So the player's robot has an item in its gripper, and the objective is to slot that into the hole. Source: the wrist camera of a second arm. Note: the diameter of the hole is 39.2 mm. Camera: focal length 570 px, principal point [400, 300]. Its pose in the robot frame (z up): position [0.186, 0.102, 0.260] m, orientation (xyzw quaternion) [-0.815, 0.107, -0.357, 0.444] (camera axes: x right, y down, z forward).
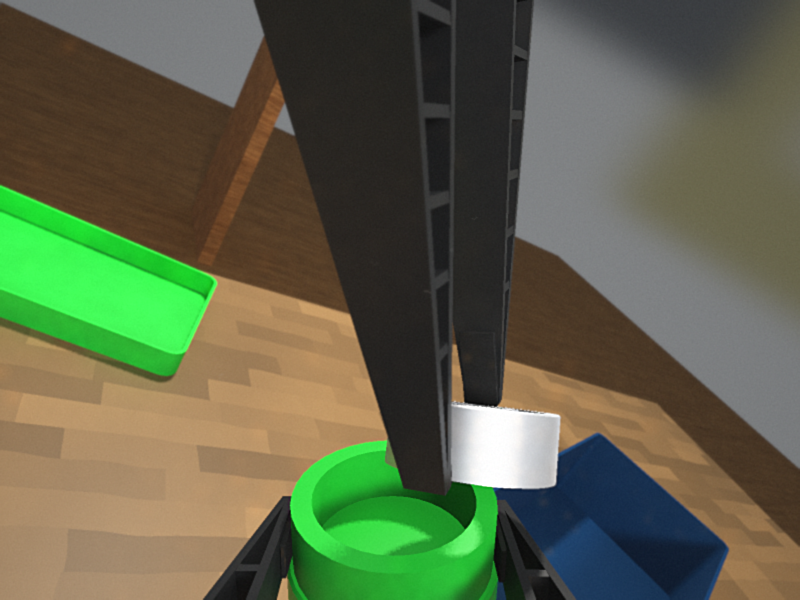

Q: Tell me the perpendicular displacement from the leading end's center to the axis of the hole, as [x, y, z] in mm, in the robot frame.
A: [-10.4, 10.9, -8.2]
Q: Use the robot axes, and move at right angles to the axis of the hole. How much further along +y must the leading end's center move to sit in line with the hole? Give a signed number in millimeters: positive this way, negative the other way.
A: 11
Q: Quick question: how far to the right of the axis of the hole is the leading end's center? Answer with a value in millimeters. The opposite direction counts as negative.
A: 17
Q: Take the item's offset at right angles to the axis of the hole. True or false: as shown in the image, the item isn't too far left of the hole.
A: True
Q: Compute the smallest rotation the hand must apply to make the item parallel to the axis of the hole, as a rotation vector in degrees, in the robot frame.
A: [16, -18, 13]
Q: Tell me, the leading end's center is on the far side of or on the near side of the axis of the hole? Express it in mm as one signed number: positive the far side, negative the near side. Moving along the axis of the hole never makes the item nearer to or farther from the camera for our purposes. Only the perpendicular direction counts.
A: -2
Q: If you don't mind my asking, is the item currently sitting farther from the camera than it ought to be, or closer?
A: closer
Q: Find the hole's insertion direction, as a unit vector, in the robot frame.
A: [0.33, -0.35, -0.88]
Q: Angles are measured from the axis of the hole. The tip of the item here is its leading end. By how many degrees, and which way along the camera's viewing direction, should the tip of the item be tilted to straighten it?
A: 27° away from the camera
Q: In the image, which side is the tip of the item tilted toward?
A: Left
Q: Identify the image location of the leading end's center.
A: [468, 470]
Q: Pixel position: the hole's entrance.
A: [394, 495]
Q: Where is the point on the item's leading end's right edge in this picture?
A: [553, 481]
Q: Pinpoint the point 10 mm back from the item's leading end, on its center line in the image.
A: [472, 426]
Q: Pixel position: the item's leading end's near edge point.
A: [477, 484]
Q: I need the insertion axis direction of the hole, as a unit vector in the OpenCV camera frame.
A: [-0.02, 0.95, 0.31]
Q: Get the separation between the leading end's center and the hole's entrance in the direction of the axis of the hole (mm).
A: 9
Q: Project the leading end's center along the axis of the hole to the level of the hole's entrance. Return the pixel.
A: [466, 505]
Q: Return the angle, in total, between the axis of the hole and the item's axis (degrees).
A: 27
